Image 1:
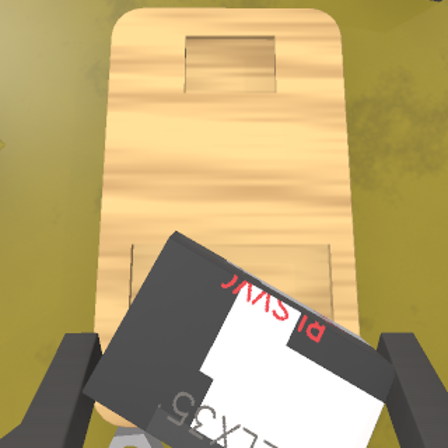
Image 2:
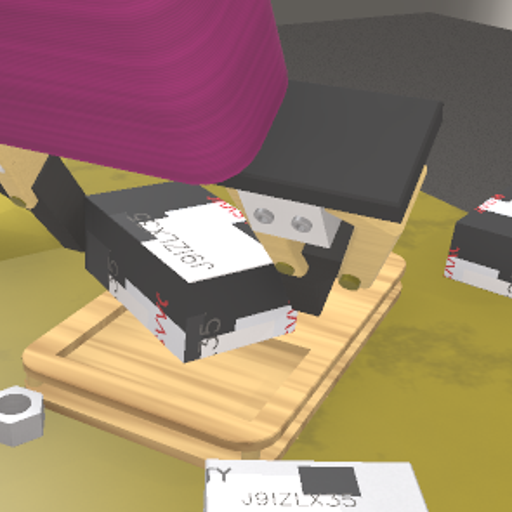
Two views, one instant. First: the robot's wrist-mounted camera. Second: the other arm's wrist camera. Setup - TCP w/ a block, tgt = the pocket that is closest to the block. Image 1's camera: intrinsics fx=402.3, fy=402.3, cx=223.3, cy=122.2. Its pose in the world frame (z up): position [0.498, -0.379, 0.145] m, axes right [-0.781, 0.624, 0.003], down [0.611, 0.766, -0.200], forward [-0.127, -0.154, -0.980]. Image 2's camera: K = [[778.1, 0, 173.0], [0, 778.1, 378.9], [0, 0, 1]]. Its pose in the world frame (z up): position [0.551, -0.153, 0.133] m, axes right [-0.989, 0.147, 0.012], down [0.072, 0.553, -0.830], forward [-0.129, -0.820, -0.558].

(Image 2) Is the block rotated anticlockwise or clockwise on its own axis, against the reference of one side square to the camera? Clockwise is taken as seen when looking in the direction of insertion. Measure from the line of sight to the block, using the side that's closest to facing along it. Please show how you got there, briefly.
Across its leading end, its midline runs from (129, 312) to (234, 286)
Square to the camera, that would run from (122, 294) to (245, 303)
So it's rolled about 33° anticlockwise
Answer: anticlockwise
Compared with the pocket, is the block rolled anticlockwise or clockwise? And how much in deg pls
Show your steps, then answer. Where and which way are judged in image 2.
Across its leading end, its midline runs from (129, 312) to (234, 286)
Matched to the pocket, that would run from (151, 324) to (212, 275)
So it's rolled about 29° clockwise
Answer: clockwise, 29 degrees
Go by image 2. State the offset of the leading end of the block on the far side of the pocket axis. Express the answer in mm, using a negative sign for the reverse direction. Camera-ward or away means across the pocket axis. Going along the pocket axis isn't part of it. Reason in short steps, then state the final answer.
Image 2: leading end at (184, 298), pocket at (184, 352)
Image 1: leading end at (235, 343), pocket at (231, 315)
Let g be the gap along the axis, d the offset away from image 2's camera, and s the offset to the right in image 2
s ≈ -0.5 mm
In image 2 it looks 15.3 mm out along the axis: 0.85 g + 0.53 d = 15.3
In image 1 it looks 6.9 mm out along the axis: 0.24 g - 0.88 d - 0.4 s = 6.9
Solving: g = 19.4 mm, d = -2.3 mm
Answer: -2.3
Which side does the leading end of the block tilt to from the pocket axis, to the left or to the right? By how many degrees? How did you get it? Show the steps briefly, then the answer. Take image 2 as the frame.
Leading end at (184, 298)
20 mm back along its center line: (188, 234)
If it were straight, that would be at (185, 233)
The difference has a component of 3.1 px to the right
At about 3.67 px/mm, that's 3.1 / 3.67 = 0.8 mm
Its back end leans asin(0.8 / 20) = 2° that way, so its leading end points to the left
Answer: left, 2 degrees
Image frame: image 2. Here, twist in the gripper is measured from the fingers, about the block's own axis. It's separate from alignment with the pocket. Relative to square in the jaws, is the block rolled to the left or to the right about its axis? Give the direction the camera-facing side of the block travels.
left
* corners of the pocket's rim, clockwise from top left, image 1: (131, 244), (330, 244), (337, 391), (124, 391)
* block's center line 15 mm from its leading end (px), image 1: (240, 365)
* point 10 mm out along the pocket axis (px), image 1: (231, 324)
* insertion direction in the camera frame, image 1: [0.00, 0.20, 0.98]
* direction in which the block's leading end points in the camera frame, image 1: [-0.05, 0.20, 0.98]
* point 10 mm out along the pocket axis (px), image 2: (185, 323)
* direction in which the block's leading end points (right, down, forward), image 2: [-0.05, 0.82, 0.57]
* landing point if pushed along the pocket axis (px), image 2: (182, 356)
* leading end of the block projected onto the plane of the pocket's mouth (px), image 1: (233, 322)
